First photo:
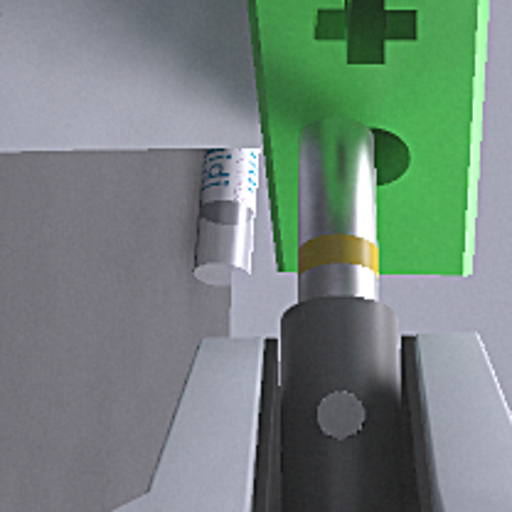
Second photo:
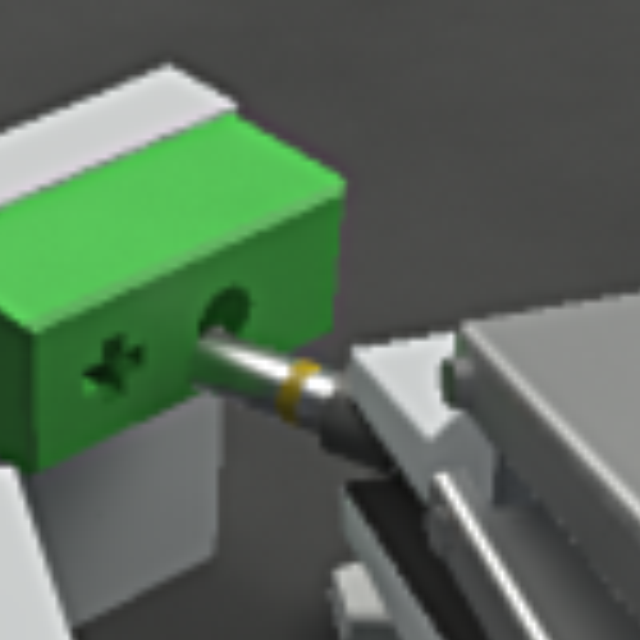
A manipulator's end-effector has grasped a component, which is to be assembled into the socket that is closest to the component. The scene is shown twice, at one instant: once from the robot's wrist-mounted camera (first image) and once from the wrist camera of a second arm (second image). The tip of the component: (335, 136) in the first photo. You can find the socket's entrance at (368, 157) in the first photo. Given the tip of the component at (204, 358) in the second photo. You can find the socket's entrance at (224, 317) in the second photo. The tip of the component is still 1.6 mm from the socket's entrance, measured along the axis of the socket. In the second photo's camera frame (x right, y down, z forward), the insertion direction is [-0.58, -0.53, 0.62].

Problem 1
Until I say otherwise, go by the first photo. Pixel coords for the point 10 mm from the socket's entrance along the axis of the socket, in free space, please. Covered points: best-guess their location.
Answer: (363, 238)
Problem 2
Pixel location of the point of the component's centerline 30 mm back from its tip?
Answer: (341, 461)
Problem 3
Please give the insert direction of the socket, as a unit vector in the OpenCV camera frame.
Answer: [0.03, -0.84, 0.55]
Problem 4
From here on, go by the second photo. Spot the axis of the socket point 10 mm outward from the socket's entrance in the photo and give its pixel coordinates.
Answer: (286, 358)
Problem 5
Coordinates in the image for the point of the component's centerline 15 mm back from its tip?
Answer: (321, 401)
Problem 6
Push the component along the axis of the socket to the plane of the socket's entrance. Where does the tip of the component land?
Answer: (195, 352)
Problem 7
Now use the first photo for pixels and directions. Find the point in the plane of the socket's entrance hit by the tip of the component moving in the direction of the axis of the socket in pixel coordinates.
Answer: (336, 124)
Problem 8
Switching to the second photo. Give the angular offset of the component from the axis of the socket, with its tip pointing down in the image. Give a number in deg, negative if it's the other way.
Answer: +12
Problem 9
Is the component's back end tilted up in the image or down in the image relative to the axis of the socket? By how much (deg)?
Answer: up, 12 degrees
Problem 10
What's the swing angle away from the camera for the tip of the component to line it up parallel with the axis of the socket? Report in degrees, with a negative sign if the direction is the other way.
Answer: +7
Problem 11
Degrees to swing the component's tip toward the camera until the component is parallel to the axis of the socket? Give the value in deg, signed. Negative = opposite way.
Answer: -7
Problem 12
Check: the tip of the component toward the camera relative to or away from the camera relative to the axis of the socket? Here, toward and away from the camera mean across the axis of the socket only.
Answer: toward
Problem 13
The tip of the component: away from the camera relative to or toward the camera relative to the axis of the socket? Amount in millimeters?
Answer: toward, 0.9 mm
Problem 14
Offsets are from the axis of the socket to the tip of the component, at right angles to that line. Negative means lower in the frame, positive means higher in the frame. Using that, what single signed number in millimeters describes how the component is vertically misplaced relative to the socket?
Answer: -4.9 mm
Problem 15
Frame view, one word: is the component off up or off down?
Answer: down
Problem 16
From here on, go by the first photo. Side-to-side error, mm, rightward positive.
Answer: -3.1 mm
